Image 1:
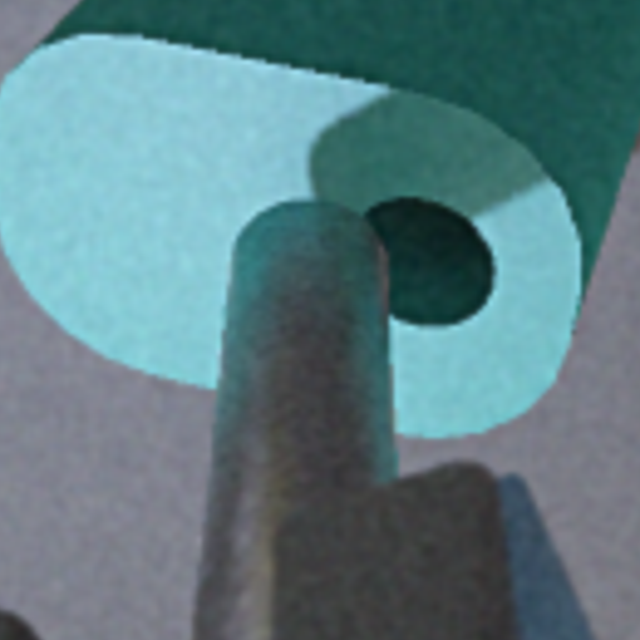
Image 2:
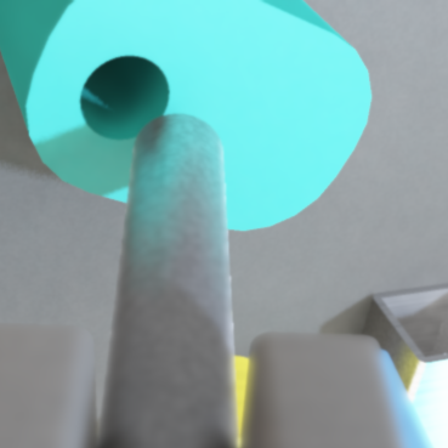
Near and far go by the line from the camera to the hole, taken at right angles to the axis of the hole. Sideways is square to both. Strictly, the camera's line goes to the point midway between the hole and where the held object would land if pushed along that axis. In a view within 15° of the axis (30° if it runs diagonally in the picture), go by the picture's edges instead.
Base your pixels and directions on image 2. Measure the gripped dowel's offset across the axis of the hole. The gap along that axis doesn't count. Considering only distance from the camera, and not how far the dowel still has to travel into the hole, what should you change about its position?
Move it closer to the camera
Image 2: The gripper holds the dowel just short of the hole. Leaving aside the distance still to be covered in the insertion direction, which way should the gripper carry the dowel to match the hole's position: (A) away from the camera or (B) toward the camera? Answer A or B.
B
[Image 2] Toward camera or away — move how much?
6 mm toward the camera.
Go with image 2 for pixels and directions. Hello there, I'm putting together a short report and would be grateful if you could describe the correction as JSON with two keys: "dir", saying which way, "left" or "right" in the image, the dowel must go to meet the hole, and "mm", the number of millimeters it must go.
{"dir": "left", "mm": 2}
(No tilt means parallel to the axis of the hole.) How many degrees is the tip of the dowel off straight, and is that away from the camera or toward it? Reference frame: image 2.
10.4°, away from the camera
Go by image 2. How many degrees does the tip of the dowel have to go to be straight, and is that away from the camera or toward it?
10.4°, toward the camera
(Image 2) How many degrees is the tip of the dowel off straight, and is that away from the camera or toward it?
10.4°, away from the camera
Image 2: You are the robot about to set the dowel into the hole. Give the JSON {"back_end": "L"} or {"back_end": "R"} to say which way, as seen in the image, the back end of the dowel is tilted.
{"back_end": "L"}
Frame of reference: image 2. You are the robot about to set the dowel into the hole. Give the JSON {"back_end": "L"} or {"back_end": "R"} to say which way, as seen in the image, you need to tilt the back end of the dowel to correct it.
{"back_end": "R"}
